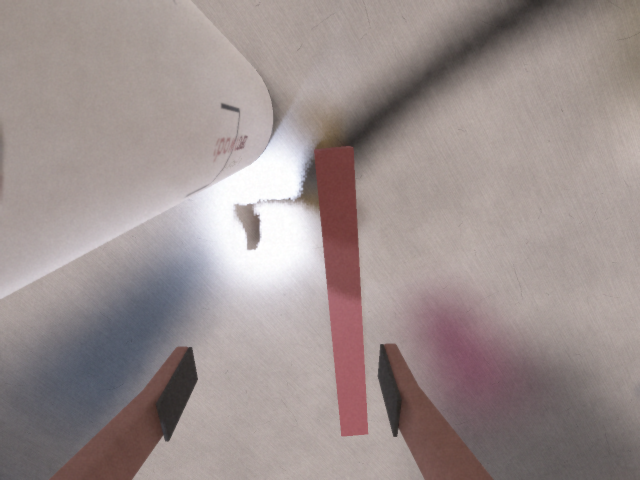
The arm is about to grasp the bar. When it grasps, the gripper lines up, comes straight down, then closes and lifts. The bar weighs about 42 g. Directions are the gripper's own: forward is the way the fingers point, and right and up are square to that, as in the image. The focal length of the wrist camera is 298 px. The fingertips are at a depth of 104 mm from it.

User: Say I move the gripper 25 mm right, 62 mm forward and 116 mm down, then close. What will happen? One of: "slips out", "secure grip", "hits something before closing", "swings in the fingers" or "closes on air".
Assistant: closes on air

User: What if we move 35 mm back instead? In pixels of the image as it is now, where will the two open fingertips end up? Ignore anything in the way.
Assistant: [141, 469] and [407, 463]
